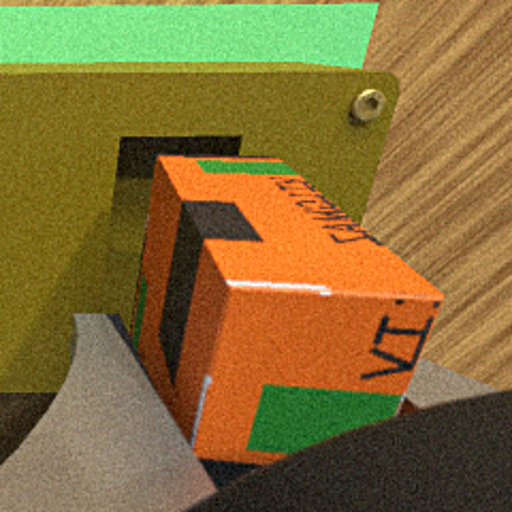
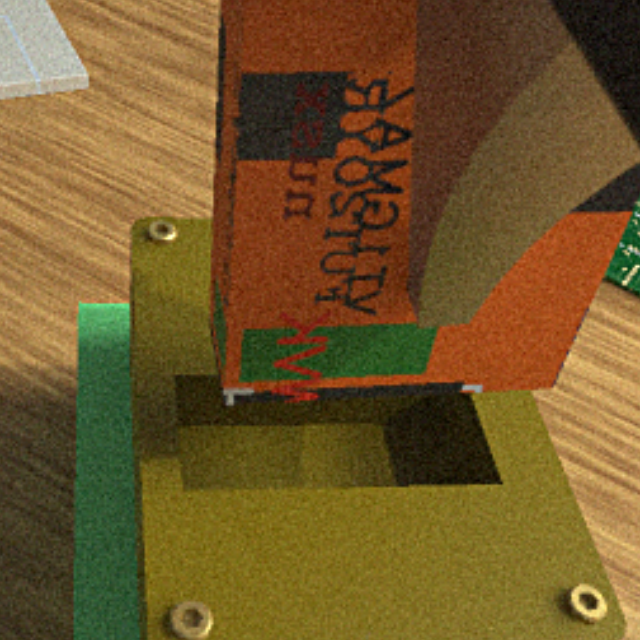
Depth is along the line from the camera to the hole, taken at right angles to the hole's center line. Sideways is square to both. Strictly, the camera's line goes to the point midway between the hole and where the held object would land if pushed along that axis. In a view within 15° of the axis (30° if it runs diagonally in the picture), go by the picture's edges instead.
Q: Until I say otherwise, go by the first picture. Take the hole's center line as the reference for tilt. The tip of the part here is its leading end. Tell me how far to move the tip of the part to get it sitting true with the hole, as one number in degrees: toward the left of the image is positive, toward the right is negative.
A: 9°
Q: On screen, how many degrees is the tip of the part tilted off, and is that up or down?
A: 3°, up
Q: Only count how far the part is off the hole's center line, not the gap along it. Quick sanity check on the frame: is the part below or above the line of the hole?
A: Above
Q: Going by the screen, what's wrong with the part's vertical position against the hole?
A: It's high
